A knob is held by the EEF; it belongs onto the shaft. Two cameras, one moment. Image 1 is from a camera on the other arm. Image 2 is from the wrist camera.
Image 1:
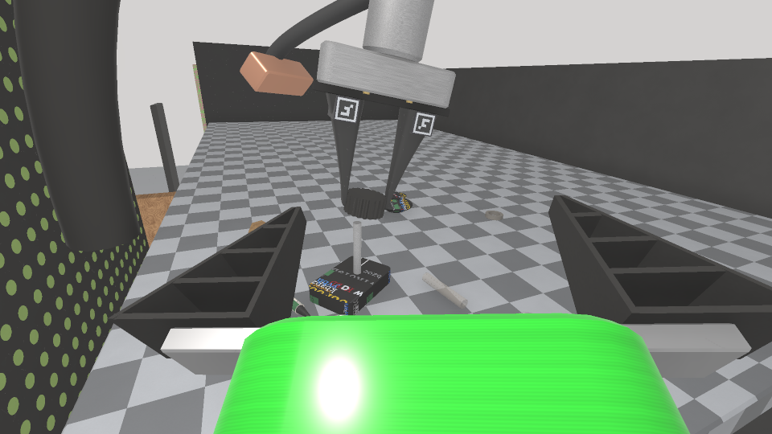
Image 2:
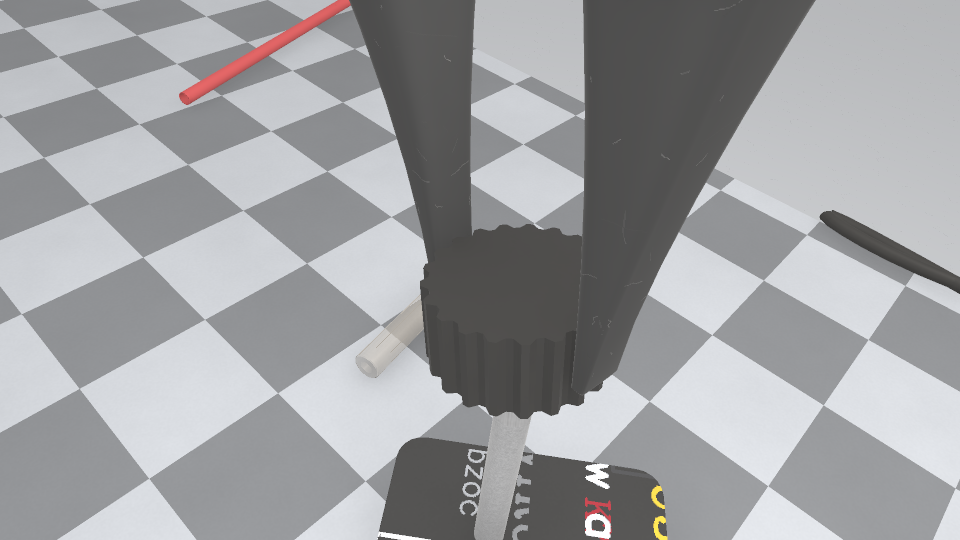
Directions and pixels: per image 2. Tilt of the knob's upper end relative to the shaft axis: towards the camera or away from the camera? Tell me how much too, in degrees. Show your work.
If it were straight, the knob would be seen about 41° from end-on
It's seen about 48° from end-on
Its upper end leans 48 - 41 = 7° away from the camera, so its bottom points towards the camera
Answer: away, 7°
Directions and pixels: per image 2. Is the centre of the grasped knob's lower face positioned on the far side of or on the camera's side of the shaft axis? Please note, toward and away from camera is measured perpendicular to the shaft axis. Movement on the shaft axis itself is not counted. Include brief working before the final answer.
Image 2: bottom at [519, 348], shaft at [513, 410]
Image 1: bottom at [363, 212], shaft at [357, 222]
Let g be the gap along the axis, d the offset away from image 2's camera, and s the offset to the right in image 2
s ≈ -1.1 mm
In image 2 it looks 11.5 mm out along the axis: 0.58 g + 0.81 d + 0.01 s = 11.5
In image 1 it looks 8.9 mm out along the axis: 0.92 g - 0.25 d - 0.3 s = 8.9
Solving: g = 11.0 mm, d = 6.3 mm
Answer: far side
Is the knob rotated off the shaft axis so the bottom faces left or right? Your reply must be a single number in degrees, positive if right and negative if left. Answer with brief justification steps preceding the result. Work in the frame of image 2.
Bottom at [519, 348]
10 mm back along its center line: [520, 306]
If it were straight, that would be at [526, 311]
The difference has a component of 7.2 px left
At about 5.66 px/mm, that's 7.2 / 5.66 = 1.3 mm
Its upper end leans asin(1.3 / 10) = 7° that way, so its bottom points right
Answer: 7
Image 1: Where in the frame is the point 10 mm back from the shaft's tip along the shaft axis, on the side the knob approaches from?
[357, 211]
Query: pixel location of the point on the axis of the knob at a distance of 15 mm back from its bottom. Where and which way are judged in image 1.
[366, 195]
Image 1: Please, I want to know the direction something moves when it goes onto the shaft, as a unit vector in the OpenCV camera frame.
[-0.03, 0.93, 0.38]
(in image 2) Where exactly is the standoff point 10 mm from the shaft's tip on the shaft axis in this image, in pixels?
[519, 378]
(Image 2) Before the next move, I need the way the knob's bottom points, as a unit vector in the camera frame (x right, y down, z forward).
[0.02, 0.81, 0.59]
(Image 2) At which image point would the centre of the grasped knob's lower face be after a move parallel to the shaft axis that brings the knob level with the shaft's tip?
[512, 384]
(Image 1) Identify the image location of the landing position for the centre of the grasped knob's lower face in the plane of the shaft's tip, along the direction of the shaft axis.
[363, 223]
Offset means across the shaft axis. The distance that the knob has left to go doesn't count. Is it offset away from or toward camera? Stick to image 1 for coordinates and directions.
Toward
